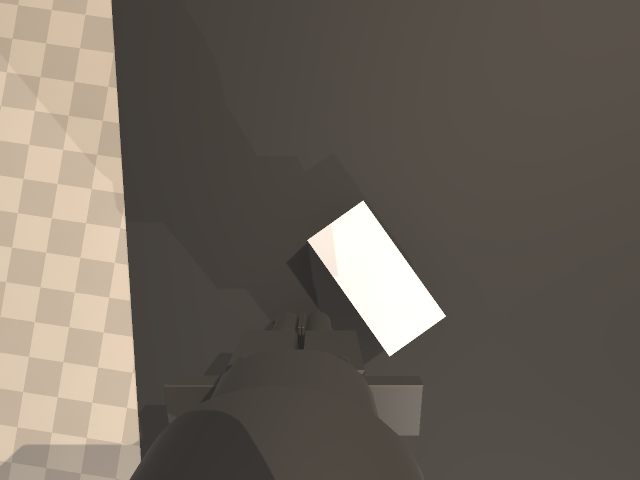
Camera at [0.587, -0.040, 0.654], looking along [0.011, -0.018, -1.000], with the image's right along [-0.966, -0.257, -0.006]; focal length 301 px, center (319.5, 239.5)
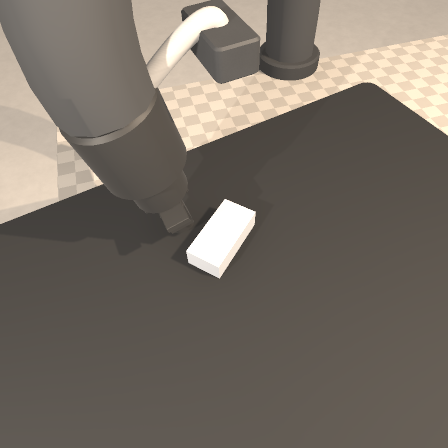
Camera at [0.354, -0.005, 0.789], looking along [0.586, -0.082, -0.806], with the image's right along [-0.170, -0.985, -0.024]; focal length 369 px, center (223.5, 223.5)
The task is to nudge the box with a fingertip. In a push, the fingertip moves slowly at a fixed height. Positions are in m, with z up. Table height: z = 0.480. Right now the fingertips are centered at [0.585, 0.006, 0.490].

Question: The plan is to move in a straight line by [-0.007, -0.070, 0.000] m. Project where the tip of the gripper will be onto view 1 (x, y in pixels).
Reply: [349, 207]

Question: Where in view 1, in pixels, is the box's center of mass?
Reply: [372, 276]

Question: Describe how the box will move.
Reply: It slides, and turns clockwise by about 45° (seen from above).

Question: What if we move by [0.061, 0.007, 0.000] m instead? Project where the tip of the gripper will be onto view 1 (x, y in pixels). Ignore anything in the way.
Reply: [193, 312]

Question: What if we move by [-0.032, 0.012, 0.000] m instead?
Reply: [355, 366]

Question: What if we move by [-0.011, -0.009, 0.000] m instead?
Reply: [326, 318]
